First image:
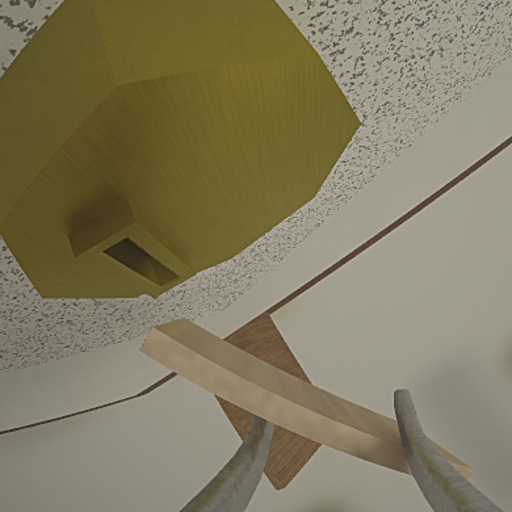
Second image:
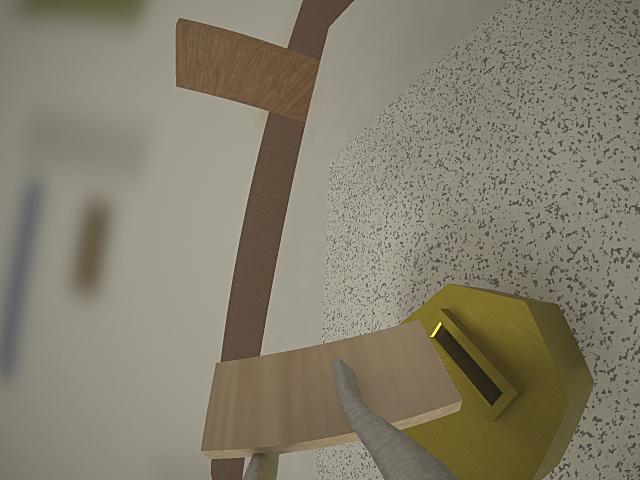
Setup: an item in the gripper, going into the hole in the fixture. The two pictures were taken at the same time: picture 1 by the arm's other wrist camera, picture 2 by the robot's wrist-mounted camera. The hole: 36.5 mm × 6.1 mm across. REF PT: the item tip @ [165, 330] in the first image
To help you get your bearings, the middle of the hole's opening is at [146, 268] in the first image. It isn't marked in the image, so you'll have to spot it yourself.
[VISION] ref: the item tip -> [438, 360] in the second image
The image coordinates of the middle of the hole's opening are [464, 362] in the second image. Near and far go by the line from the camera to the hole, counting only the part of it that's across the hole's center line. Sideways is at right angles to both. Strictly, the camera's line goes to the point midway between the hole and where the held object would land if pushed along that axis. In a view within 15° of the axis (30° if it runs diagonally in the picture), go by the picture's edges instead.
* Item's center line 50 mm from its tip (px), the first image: [357, 426]
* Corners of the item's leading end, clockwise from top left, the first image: [151, 326], [183, 317], [174, 334], [139, 350]
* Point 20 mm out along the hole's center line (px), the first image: [182, 343]
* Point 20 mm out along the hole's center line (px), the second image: [424, 367]
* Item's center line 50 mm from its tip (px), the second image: [279, 399]
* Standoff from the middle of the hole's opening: 15.5 mm
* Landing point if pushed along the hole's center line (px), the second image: [467, 357]
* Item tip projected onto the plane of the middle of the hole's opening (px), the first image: [138, 272]

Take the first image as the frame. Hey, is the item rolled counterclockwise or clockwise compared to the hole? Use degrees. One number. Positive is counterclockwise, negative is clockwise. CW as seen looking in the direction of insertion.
1

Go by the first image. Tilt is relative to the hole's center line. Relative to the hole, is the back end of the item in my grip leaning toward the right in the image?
Yes

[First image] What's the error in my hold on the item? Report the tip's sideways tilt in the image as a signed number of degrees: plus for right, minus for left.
-34°

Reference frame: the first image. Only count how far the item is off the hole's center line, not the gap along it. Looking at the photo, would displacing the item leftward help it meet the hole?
No

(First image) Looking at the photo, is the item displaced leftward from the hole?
Yes

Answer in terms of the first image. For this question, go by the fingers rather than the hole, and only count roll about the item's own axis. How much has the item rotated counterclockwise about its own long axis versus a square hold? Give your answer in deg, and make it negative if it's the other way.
-23

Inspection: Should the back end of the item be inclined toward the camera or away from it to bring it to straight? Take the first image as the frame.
The back end should be inclined 3° toward the camera.

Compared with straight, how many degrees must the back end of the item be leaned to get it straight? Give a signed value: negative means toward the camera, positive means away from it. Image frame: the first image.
-3°
